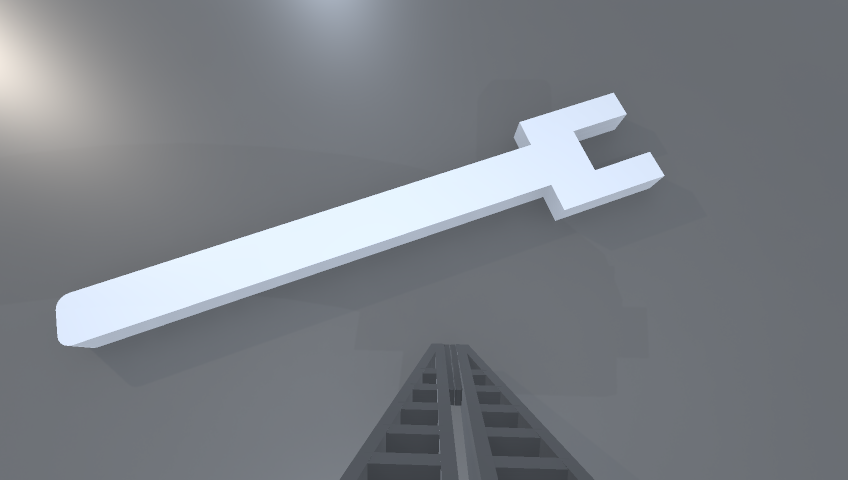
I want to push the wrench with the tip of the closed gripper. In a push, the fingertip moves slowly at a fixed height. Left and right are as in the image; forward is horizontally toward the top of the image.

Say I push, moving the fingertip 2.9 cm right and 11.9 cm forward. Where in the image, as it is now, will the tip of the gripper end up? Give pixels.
[505, 93]

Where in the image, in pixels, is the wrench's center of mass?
[399, 216]

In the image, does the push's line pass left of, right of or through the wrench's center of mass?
Right of it

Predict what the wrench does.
It slides, and turns counterclockwise by about 20° (seen from above).

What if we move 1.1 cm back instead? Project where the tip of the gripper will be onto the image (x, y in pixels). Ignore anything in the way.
[450, 382]

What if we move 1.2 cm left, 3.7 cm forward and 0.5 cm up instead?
[417, 255]
